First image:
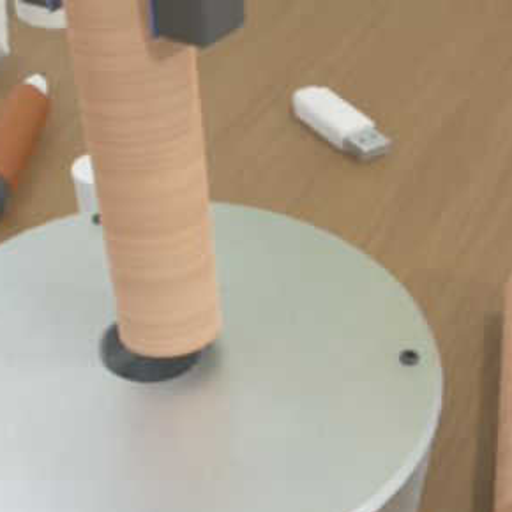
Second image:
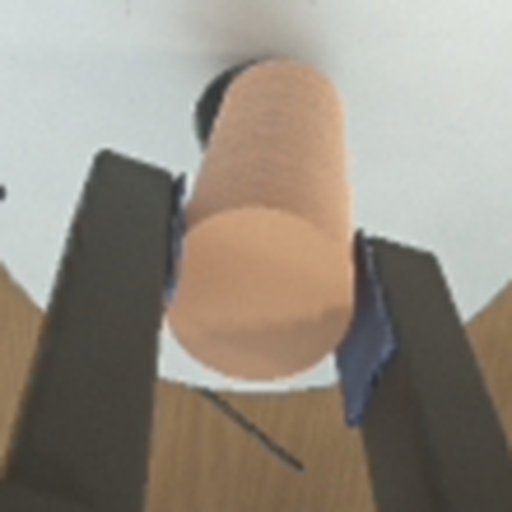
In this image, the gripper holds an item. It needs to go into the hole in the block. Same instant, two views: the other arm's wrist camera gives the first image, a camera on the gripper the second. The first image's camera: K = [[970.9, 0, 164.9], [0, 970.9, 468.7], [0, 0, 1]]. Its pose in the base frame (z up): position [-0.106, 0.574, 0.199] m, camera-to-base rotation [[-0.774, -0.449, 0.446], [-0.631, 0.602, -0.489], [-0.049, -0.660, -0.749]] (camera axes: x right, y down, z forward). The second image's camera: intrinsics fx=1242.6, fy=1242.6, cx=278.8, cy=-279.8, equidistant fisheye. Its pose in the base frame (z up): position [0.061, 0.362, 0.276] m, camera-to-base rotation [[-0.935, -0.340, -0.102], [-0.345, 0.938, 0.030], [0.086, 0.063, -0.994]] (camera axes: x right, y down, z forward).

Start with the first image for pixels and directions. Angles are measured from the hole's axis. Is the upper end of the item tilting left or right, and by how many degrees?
Left, 4 degrees
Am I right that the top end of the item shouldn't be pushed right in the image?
No
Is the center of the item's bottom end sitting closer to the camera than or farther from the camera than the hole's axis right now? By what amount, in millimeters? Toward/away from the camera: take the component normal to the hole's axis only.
Farther, 0.6 mm
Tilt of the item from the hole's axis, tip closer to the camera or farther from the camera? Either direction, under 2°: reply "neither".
Closer
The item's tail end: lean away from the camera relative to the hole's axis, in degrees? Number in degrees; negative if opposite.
10
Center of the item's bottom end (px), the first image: [170, 328]
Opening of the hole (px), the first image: [151, 345]
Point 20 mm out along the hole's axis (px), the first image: [145, 278]
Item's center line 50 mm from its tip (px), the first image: [141, 118]
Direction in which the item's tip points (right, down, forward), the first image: [0.12, 0.77, 0.63]
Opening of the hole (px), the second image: [258, 121]
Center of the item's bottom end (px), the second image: [282, 118]
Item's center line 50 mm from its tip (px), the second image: [271, 195]
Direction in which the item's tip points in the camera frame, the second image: [0.04, 0.07, 1.00]
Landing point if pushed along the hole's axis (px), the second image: [280, 110]
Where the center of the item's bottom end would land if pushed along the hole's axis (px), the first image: [171, 342]
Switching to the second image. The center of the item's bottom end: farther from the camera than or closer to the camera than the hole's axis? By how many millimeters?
Closer, 1.5 mm
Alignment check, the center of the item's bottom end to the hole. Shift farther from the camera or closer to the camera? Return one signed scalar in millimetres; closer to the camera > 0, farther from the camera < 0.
-1.5
